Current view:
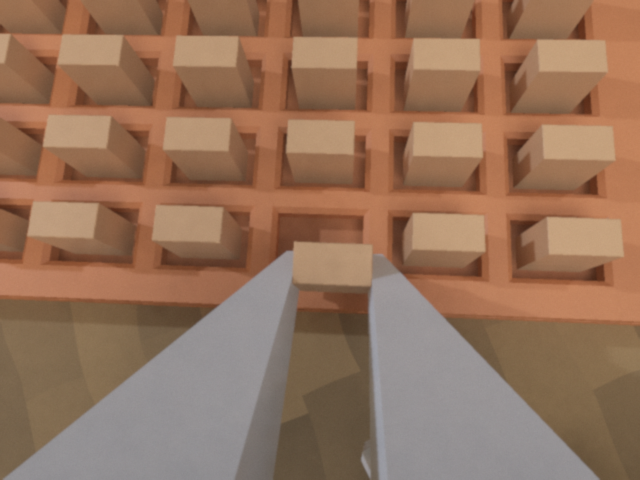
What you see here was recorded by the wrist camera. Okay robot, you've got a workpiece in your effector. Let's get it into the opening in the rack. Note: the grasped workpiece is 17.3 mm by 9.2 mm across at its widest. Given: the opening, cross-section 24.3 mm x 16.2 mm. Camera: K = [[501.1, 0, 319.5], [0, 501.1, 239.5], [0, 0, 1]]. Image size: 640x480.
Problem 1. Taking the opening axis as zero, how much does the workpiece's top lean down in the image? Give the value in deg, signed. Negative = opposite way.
3
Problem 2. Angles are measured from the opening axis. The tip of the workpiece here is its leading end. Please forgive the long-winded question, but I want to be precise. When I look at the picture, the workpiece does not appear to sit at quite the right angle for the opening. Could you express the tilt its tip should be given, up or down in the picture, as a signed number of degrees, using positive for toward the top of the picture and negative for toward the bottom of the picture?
-3°
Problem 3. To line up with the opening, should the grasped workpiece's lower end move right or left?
left
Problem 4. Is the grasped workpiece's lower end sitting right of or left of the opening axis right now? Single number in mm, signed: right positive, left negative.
4.3
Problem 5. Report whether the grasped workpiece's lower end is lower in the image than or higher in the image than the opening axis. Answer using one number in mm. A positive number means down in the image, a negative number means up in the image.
10.0
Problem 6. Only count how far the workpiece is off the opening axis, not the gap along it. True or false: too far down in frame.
True
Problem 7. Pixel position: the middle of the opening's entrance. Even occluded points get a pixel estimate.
[319, 240]
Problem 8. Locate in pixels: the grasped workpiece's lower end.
[334, 274]
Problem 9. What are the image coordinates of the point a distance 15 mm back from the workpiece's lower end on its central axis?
[333, 268]
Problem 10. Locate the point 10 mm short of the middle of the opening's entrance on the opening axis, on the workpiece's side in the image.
[317, 232]
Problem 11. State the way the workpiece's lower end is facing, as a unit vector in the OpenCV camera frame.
[0.05, 0.17, 0.98]
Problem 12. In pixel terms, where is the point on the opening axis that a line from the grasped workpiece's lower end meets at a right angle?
[318, 238]
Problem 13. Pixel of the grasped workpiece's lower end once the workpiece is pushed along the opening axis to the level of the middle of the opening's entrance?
[335, 276]
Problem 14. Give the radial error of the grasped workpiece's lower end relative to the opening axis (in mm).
10.9
